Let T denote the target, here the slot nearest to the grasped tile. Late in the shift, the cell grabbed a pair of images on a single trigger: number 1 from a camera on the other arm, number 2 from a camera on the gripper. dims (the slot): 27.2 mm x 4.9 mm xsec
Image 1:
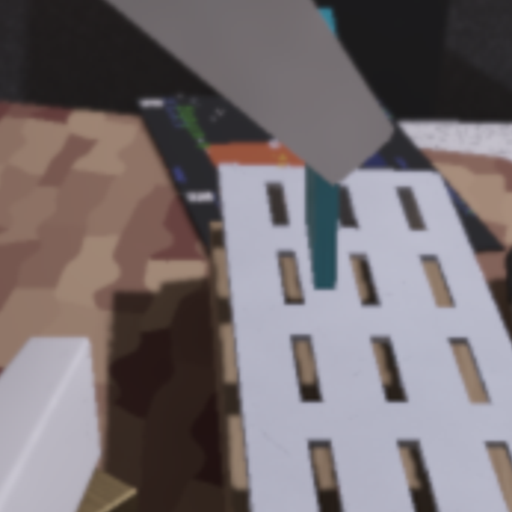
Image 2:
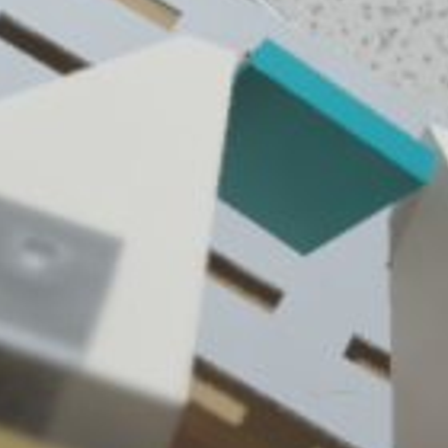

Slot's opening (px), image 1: (306, 367)
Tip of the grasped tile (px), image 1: (320, 253)
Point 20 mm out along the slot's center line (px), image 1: (313, 287)
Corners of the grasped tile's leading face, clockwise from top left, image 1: (304, 219), (325, 219), (336, 290), (313, 290)
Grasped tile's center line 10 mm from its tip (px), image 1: (320, 212)
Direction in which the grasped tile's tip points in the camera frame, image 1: [-0.04, 0.75, 0.65]
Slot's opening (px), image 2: (211, 263)
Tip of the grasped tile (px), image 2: (239, 197)
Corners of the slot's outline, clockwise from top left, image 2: (149, 211), (286, 291), (273, 316), (134, 234)
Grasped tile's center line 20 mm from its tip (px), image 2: (279, 164)
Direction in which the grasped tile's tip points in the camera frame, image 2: [-0.33, 0.33, 0.88]
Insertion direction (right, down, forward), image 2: [-0.29, 0.44, 0.85]
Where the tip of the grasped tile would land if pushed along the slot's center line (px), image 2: (202, 250)
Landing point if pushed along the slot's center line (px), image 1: (310, 361)
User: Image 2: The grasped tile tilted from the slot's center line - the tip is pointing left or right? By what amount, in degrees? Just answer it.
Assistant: 3° left
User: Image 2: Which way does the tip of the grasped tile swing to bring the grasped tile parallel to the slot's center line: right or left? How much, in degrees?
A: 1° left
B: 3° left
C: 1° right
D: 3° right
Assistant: D
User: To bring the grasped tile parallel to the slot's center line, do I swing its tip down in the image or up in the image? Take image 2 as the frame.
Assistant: Down
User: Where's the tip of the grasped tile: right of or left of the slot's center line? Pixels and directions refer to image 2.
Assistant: Left
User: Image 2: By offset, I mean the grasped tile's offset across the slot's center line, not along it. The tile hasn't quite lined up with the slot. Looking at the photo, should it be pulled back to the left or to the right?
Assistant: It should be pulled back to the right.
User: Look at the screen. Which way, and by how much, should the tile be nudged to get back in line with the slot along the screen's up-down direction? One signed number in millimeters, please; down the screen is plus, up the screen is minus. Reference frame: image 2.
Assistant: +2.1 mm
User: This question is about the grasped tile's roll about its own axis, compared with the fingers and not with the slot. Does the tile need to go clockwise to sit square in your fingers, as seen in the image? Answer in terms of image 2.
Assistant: No
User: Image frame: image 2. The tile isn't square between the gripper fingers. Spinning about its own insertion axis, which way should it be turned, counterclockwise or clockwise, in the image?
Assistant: counterclockwise
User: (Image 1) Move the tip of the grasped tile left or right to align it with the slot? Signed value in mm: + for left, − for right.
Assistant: 0.8
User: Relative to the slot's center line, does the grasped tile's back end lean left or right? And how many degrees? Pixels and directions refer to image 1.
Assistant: 3° left
